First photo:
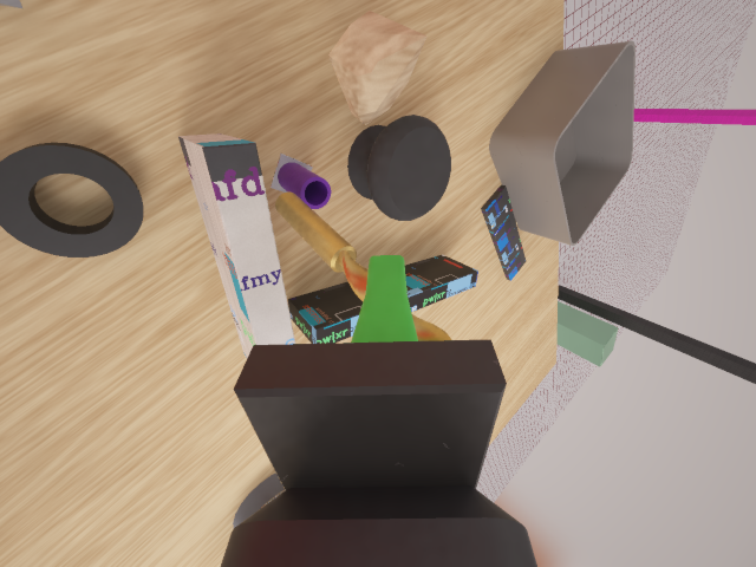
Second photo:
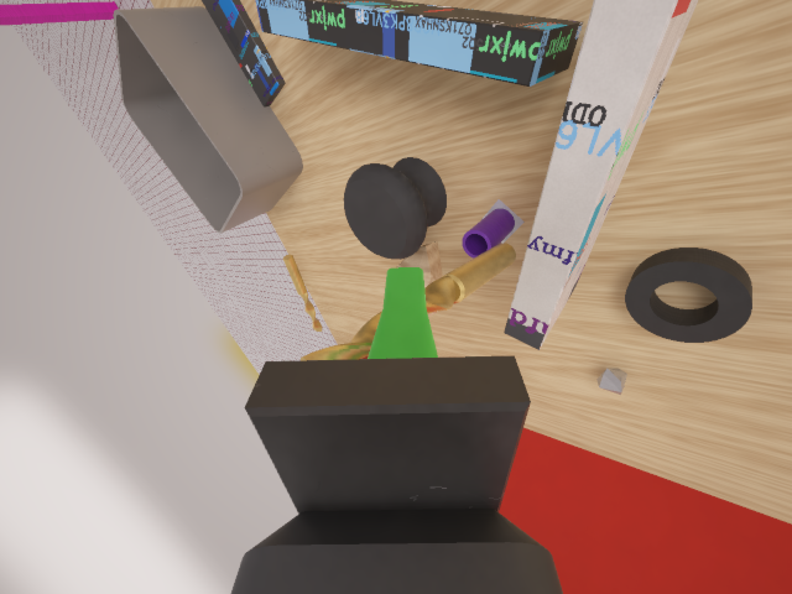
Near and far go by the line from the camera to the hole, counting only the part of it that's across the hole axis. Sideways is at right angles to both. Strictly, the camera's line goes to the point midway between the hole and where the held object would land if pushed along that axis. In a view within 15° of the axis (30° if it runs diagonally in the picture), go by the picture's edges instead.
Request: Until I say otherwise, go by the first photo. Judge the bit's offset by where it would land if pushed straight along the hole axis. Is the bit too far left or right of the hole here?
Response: left
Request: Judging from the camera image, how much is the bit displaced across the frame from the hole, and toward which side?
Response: 16.7 mm toward the left
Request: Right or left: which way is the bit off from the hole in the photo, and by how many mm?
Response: Left, 16.7 mm
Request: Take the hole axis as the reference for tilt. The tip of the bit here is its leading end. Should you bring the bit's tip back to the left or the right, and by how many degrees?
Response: The right, 4°
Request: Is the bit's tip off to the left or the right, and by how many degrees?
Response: The left, 4°
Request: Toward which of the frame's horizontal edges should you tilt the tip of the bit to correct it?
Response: Toward the bottom edge
